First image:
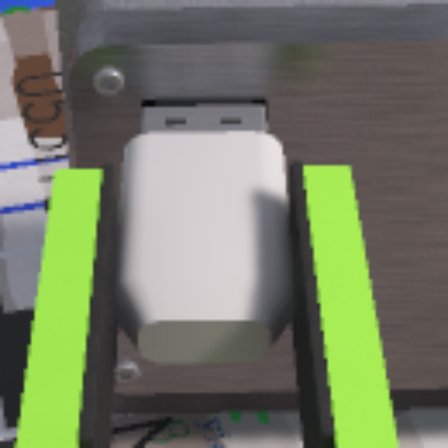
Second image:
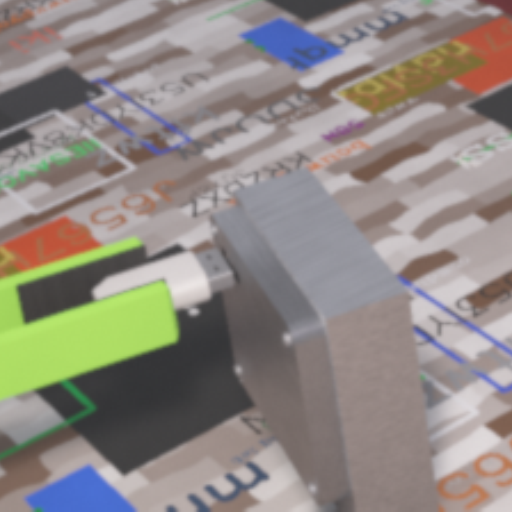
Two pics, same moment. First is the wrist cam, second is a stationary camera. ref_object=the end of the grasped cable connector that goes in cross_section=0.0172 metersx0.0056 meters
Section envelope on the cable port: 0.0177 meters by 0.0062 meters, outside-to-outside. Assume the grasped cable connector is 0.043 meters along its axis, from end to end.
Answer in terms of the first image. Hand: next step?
It's lined up and straight, so guide it straight in.
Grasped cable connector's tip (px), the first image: (203, 121)
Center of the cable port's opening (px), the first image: (204, 116)
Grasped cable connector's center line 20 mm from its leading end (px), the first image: (203, 212)
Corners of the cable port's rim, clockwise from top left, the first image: (140, 99), (267, 97), (266, 133), (141, 135)
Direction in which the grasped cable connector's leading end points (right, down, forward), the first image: [-0.01, -0.54, 0.84]
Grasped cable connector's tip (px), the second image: (225, 266)
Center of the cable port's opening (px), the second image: (230, 265)
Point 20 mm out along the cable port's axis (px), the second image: (172, 284)
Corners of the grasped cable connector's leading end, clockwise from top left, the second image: (216, 246), (232, 271), (235, 286), (219, 260)
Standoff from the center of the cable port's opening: 1.5 mm
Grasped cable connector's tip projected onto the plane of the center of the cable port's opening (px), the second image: (230, 264)
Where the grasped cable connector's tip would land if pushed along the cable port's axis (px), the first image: (203, 115)
